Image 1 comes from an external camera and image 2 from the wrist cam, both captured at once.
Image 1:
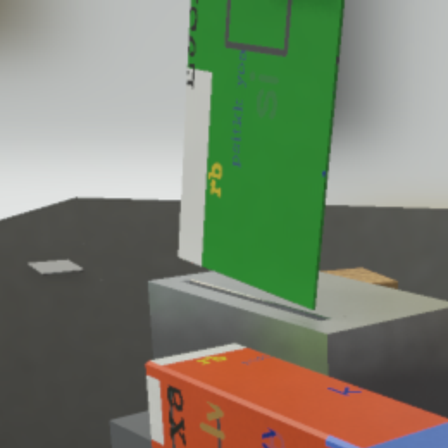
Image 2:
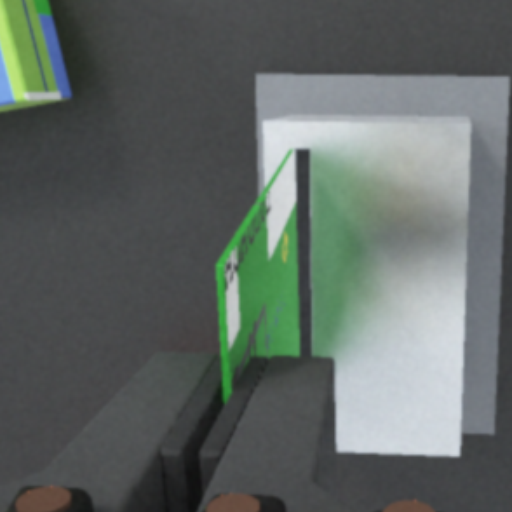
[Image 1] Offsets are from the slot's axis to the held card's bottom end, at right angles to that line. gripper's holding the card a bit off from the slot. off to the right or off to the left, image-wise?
to the left
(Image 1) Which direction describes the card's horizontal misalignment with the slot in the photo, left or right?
Left
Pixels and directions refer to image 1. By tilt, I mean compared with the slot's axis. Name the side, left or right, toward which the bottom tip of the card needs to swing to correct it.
right
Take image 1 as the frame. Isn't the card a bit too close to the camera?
No
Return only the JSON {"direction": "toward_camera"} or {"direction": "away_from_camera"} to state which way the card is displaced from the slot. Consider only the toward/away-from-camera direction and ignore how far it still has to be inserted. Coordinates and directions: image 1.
{"direction": "away_from_camera"}
